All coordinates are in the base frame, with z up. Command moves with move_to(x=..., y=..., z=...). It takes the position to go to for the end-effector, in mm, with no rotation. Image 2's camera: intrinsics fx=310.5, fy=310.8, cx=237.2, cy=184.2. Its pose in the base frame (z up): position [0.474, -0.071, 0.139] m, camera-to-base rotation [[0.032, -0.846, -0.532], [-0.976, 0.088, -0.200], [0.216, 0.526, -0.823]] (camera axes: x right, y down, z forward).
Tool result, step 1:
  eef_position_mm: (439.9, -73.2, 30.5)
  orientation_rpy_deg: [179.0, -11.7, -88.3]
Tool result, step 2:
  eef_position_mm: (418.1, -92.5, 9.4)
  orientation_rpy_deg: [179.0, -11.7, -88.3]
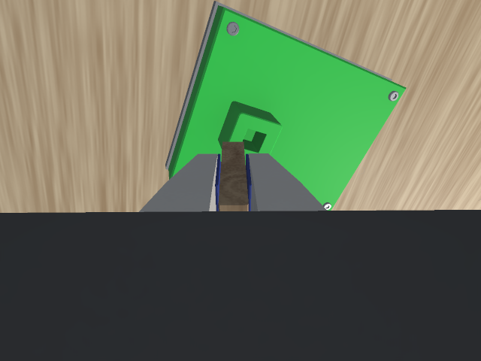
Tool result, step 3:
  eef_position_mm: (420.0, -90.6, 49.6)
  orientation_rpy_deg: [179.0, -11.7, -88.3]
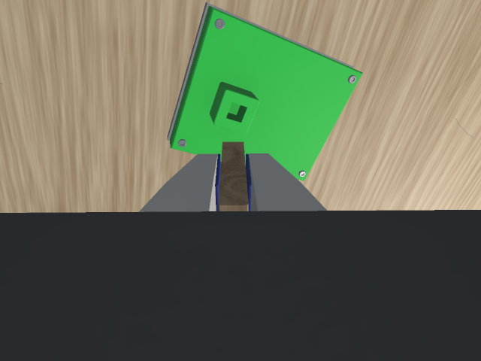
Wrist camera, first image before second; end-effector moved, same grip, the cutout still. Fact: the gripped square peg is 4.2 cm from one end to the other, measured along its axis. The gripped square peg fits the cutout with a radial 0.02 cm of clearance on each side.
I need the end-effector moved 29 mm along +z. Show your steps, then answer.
Now at (420.0, -90.6, 49.6)
Move by (0.0, 0.0, 29.0)
x: 420.0 + 0.0 = 420.0
y: -90.6 + 0.0 = -90.6
z: 49.6 + 29.0 = 78.6
So: move_to(x=420.0, y=-90.6, z=78.6)
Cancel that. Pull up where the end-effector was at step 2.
(418.1, -92.5, 9.4)
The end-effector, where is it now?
(420.0, -90.6, 49.6)
